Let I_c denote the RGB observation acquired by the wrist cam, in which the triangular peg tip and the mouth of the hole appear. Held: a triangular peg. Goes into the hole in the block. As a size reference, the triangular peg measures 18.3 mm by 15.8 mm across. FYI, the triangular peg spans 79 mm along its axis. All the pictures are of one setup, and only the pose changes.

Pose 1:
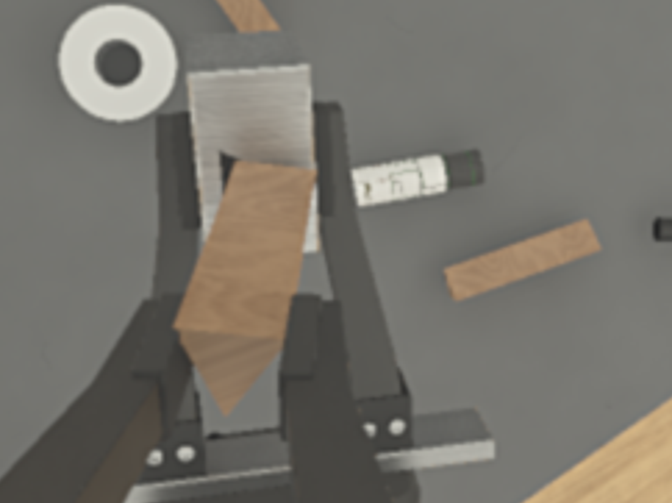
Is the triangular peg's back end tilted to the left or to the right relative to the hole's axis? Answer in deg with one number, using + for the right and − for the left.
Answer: -10
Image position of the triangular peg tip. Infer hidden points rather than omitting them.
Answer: (274, 186)
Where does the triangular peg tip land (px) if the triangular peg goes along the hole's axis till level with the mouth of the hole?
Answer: (274, 184)
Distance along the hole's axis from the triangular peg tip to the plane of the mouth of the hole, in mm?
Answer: 1.6 mm

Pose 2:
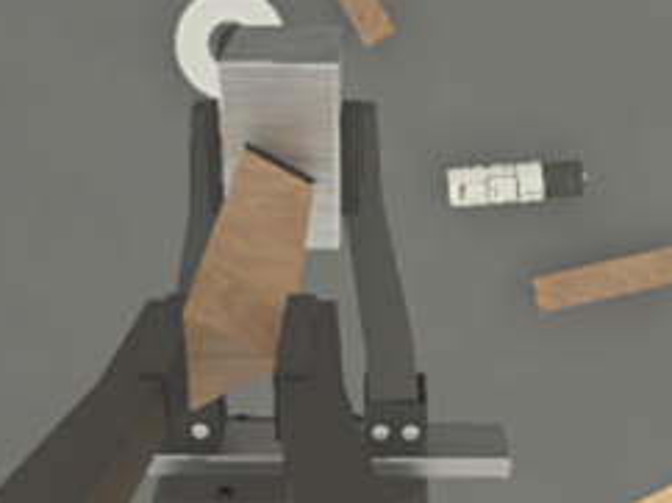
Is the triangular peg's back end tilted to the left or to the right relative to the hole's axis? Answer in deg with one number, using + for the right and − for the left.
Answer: 0
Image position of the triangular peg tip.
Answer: (268, 186)
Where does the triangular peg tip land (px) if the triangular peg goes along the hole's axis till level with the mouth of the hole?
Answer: (270, 180)
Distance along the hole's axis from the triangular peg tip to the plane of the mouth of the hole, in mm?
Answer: 4.3 mm

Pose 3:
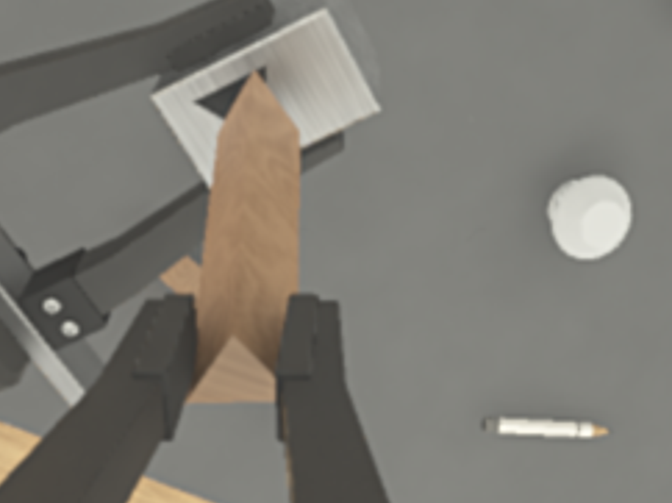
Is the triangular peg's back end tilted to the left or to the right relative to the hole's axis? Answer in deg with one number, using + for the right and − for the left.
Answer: 5
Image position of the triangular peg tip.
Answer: (257, 111)
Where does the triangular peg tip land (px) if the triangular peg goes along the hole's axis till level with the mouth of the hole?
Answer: (261, 95)
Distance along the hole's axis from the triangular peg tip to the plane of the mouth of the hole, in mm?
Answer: 10.2 mm

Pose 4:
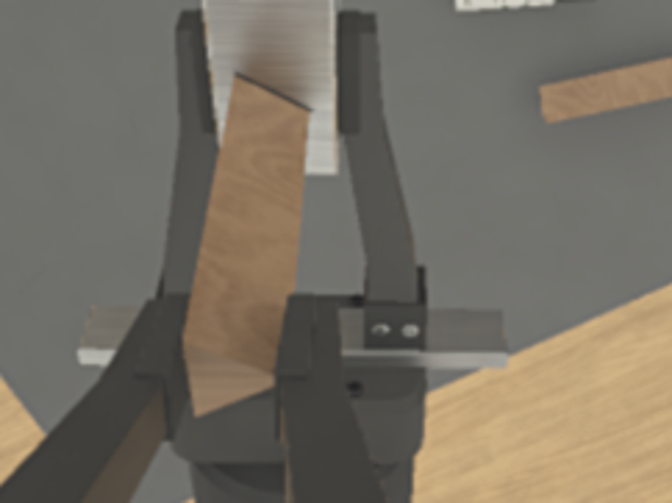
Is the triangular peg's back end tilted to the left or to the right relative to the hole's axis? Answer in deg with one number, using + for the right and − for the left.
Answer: 0
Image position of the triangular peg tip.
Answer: (261, 111)
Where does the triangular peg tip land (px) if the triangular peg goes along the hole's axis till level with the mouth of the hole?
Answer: (262, 109)
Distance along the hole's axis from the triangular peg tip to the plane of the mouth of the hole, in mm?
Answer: 0.8 mm

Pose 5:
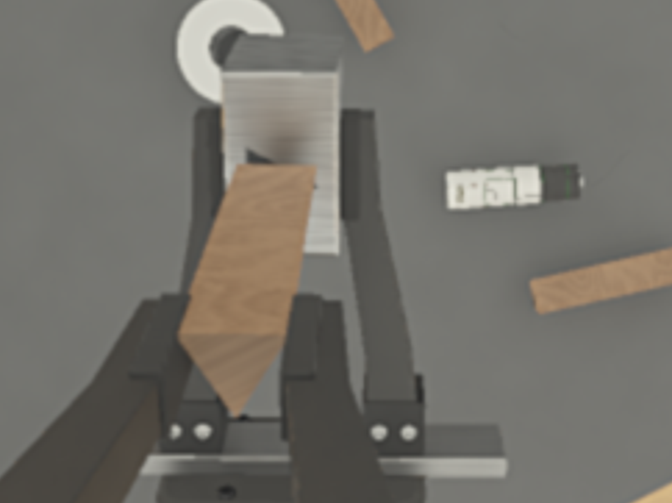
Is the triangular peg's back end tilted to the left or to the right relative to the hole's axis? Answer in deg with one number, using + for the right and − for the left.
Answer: 0
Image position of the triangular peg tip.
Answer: (277, 186)
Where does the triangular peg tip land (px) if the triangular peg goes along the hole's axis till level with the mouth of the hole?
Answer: (281, 173)
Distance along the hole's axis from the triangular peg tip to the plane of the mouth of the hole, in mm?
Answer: 8.9 mm

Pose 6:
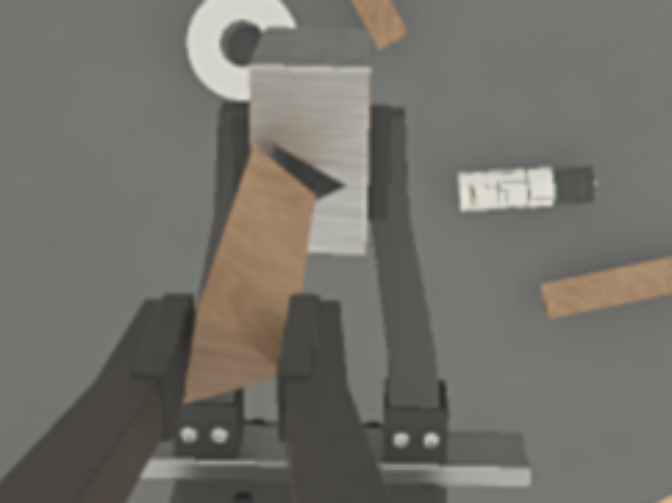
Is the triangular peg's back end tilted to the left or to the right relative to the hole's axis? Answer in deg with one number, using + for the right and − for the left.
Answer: 0
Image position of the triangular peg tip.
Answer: (270, 186)
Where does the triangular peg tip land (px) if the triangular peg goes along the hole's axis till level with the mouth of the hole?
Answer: (271, 184)
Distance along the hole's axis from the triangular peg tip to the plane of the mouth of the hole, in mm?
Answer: 1.7 mm

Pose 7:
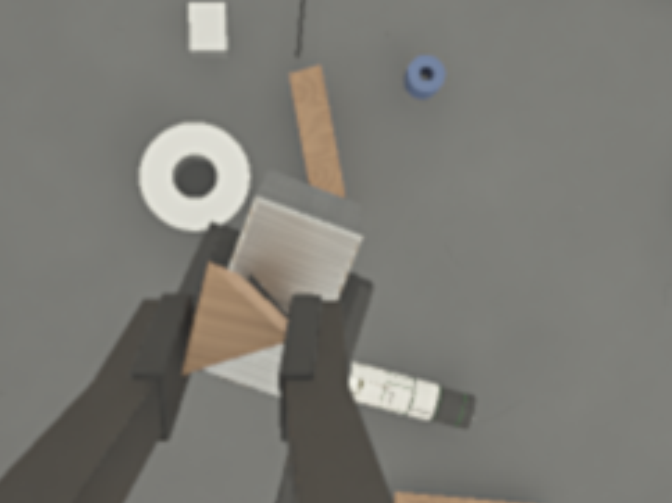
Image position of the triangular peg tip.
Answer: (251, 316)
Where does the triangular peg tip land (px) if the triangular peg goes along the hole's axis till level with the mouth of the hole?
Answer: (253, 311)
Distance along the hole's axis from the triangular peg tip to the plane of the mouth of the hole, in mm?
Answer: 4.7 mm

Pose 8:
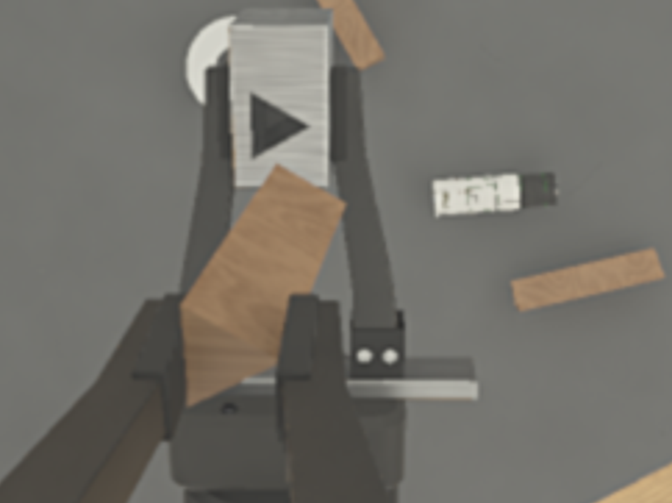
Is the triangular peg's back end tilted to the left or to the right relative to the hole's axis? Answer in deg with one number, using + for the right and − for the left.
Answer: -6
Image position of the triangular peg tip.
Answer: (300, 201)
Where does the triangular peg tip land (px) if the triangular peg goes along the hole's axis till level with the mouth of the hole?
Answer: (314, 142)
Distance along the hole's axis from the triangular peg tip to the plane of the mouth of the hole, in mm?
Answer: Unclear when looking along the axis: probably 35 to 65 mm. A look from the side would help.
